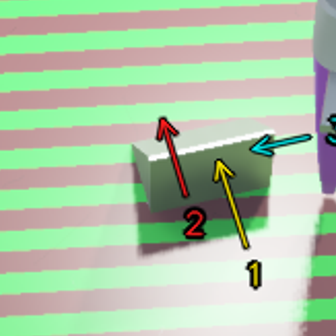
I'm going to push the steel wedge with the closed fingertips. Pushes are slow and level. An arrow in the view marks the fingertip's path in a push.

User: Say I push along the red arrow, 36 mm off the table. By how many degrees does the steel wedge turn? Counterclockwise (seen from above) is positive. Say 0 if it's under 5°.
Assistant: -43
